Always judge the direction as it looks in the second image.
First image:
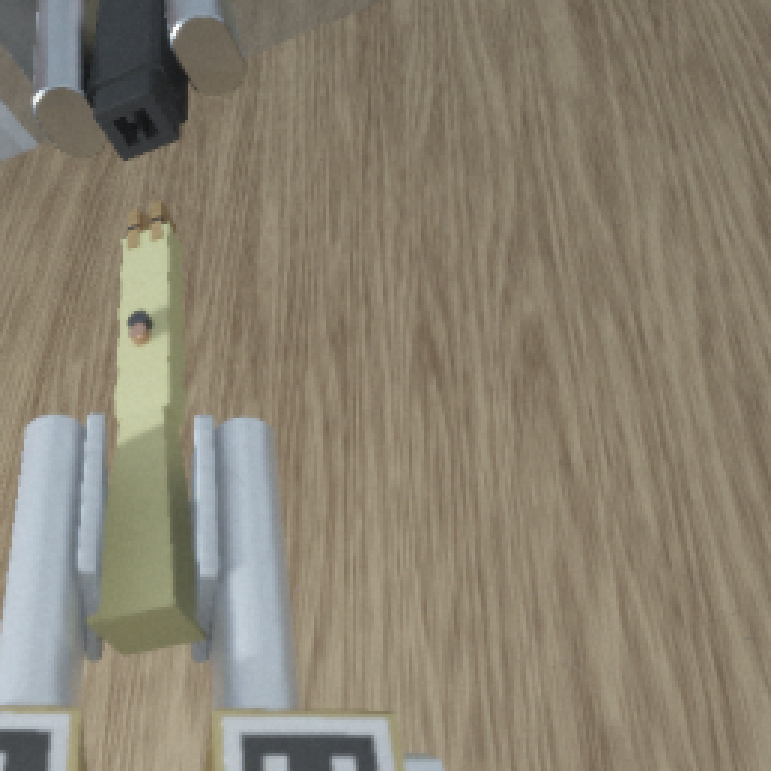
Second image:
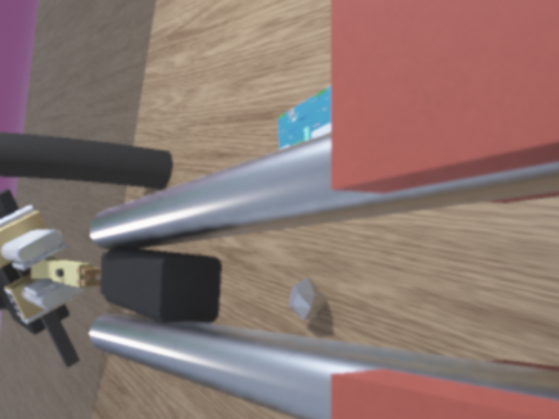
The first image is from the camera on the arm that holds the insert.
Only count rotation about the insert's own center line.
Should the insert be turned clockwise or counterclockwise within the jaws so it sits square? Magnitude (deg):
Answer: Counterclockwise, 26°
